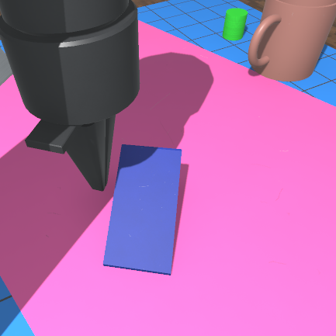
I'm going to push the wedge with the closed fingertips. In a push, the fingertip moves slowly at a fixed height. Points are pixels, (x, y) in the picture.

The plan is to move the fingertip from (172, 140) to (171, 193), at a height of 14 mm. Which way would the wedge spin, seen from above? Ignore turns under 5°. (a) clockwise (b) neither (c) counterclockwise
a
